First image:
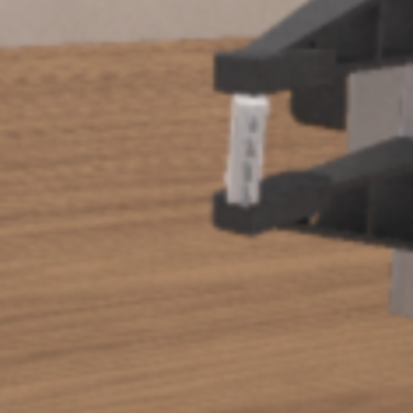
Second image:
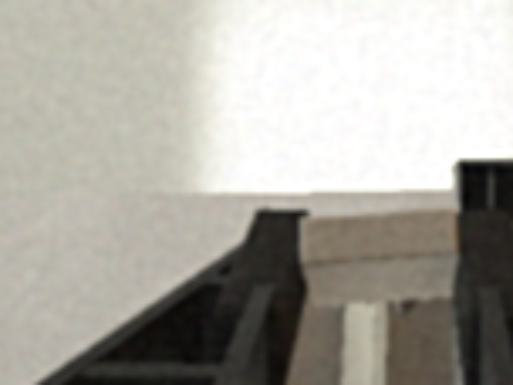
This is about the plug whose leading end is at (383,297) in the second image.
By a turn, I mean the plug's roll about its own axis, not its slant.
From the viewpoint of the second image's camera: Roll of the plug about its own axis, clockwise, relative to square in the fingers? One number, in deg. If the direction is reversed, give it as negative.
-5
